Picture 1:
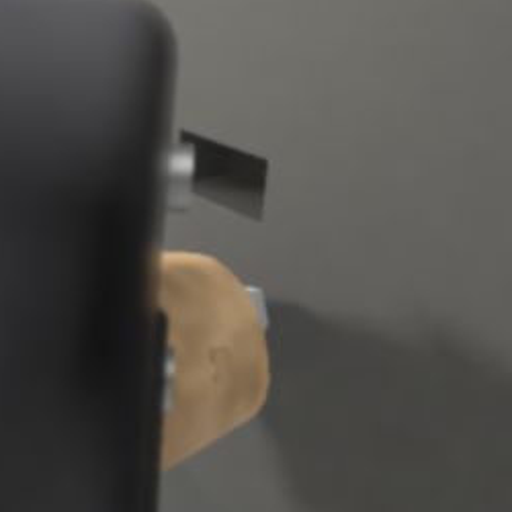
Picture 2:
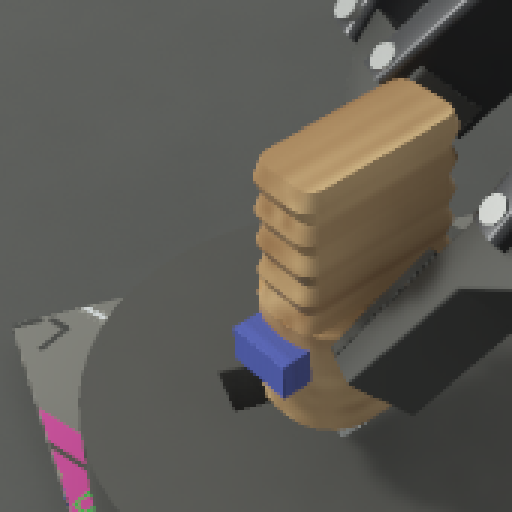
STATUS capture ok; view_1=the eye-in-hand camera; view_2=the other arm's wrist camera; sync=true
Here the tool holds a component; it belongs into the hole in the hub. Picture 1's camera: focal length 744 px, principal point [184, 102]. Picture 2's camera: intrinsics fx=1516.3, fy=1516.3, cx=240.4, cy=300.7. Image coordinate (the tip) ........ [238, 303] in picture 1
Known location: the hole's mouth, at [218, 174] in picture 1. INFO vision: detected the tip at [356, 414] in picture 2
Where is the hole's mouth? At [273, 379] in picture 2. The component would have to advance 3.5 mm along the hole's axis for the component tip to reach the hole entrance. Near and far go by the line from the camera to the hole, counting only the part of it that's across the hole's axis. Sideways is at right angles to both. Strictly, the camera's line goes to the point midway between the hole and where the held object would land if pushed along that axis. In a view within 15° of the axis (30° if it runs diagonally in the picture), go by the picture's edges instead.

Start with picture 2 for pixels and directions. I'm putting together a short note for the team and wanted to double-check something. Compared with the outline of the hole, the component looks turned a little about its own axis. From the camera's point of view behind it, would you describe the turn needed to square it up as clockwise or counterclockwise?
Clockwise
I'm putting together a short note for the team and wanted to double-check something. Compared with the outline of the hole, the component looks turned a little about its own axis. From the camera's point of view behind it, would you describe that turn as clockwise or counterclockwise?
Counterclockwise
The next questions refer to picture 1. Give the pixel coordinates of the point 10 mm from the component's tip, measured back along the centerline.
[186, 327]
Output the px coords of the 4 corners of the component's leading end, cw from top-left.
[211, 285], [261, 288], [267, 323], [217, 318]
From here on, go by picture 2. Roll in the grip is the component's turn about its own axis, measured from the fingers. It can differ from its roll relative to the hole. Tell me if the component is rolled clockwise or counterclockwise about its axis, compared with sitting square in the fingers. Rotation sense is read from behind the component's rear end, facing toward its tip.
Counterclockwise
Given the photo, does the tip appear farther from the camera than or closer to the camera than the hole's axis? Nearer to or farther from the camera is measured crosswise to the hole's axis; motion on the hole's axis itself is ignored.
Closer
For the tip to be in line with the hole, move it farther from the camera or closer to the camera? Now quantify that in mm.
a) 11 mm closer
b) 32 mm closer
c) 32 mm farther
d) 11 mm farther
d
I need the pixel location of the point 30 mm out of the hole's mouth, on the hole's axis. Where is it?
[270, 244]
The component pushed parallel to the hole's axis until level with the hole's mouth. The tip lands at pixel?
[355, 428]
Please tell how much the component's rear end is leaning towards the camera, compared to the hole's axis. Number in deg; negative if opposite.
1
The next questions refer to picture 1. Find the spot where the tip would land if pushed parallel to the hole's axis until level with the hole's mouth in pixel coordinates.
[254, 296]
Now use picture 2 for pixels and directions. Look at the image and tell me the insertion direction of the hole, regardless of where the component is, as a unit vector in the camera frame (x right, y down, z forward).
[0.03, 0.74, 0.68]
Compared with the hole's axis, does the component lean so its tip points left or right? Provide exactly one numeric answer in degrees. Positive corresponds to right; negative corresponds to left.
1
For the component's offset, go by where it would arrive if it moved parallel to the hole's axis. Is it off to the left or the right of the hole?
right
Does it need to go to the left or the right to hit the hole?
left
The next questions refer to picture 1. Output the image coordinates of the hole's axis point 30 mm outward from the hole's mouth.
[43, 221]
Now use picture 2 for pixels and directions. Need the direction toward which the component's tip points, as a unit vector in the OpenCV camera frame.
[0.05, 0.72, 0.69]
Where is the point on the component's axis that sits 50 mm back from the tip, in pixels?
[357, 173]
